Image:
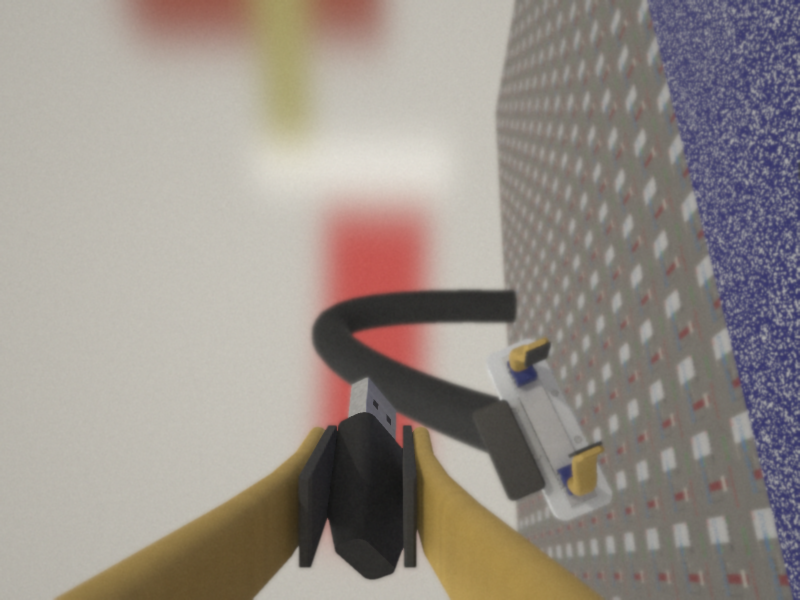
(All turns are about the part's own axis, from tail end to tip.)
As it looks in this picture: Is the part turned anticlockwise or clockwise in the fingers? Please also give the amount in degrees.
anticlockwise, 31 degrees

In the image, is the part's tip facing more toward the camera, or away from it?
away

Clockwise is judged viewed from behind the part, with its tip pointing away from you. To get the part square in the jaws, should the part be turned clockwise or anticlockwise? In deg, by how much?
clockwise, 31 degrees

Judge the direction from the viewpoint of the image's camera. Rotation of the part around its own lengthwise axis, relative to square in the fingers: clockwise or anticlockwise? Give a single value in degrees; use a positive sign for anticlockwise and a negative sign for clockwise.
+31

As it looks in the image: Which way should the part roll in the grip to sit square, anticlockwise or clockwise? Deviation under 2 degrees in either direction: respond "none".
clockwise
